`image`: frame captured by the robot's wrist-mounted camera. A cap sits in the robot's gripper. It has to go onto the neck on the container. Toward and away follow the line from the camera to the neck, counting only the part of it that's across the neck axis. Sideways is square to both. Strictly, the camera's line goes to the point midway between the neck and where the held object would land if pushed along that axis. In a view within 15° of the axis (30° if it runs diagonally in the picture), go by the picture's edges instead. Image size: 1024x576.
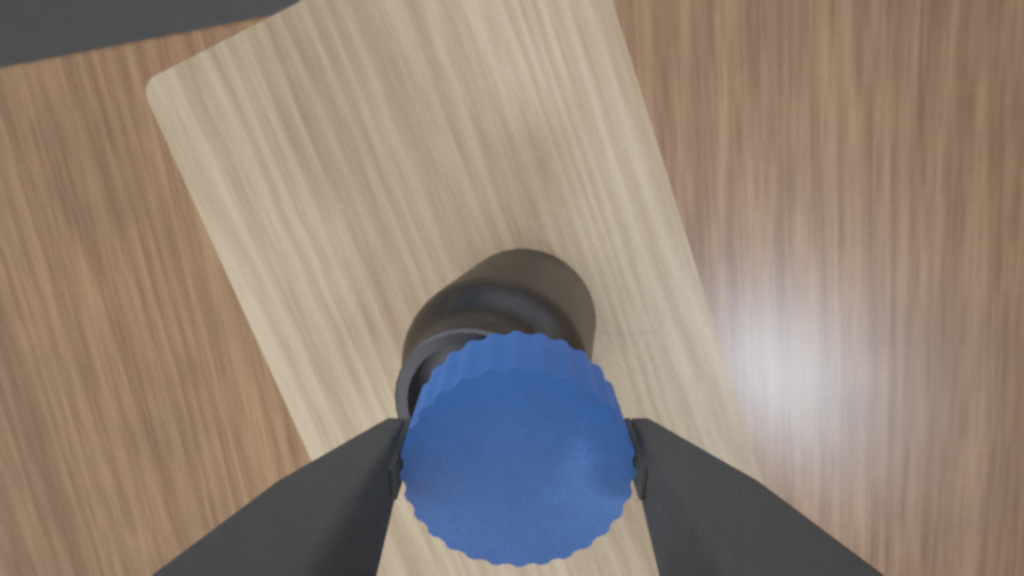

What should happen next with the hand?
Tilt the cap's back end 11° left, pivoting on its leading end. Move the cap 14.3 mm left and 8.8 mm away from the camera. Then slide it straight on.
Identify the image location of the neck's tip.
[470, 407]
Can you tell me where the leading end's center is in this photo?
[517, 425]
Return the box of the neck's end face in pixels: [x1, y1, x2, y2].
[396, 332, 548, 477]
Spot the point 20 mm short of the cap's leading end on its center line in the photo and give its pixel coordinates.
[517, 472]
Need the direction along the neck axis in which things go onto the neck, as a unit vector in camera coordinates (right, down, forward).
[0.17, -0.22, 0.96]
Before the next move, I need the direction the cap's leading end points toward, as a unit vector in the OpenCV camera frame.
[0.00, -0.33, 0.94]
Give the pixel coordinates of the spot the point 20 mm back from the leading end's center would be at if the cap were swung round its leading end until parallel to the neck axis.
[503, 463]
